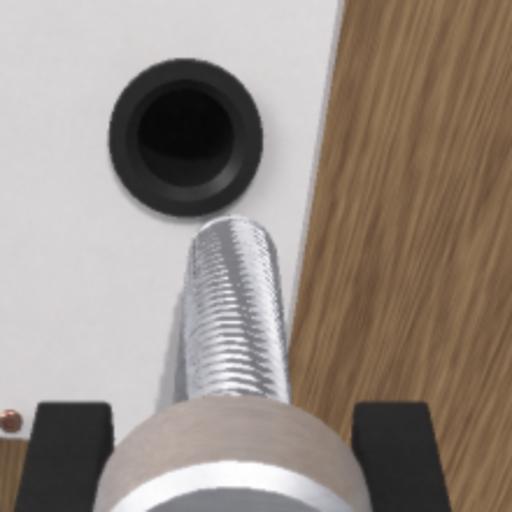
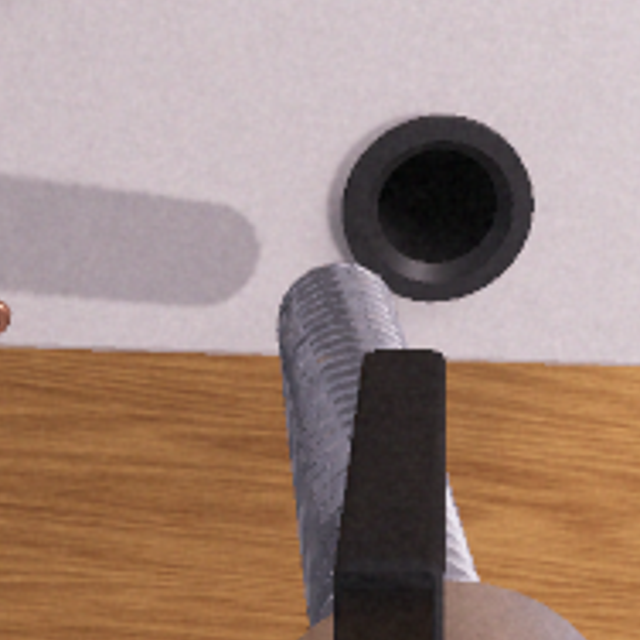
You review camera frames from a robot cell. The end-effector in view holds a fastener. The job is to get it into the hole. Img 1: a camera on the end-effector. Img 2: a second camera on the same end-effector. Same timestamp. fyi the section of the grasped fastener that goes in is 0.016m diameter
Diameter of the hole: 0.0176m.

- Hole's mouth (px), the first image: (186,142)
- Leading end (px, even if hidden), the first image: (232,256)
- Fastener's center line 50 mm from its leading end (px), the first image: (232,387)
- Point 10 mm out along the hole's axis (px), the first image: (187,157)
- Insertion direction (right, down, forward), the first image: [-0.05, -0.52, 0.85]
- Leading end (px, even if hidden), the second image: (335,316)
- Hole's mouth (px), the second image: (439,212)
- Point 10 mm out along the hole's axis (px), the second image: (451,241)
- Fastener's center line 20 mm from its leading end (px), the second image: (350,387)
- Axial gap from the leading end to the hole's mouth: 14.2 mm
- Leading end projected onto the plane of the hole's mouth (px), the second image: (326,269)
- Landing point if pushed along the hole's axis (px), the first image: (228,229)

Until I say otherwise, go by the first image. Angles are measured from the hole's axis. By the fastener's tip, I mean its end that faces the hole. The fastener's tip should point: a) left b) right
a

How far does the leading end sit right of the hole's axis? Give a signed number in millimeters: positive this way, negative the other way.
+5.8

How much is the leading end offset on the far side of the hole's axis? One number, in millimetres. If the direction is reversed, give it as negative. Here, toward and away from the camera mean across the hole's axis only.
+17.0

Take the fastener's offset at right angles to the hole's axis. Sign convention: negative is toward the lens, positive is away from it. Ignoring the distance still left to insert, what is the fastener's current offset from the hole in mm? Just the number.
17.0

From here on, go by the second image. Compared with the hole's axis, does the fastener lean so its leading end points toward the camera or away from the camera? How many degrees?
Away, 3°

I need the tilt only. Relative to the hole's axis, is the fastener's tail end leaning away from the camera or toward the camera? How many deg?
Toward, 3°

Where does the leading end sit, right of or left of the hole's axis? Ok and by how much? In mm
Left, 17.7 mm
